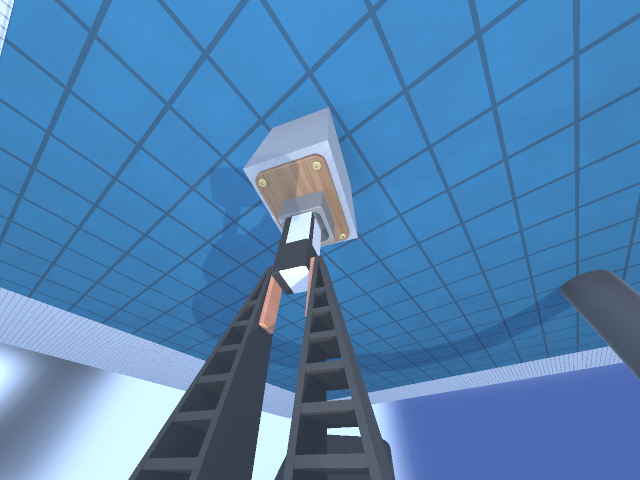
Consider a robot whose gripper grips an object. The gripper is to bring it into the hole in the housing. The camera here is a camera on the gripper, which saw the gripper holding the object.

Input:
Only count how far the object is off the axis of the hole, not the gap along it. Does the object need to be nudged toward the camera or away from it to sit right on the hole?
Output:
Away from it

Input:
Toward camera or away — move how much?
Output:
5 mm away from the camera.

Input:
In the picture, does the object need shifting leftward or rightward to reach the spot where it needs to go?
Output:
It needs shifting rightward.
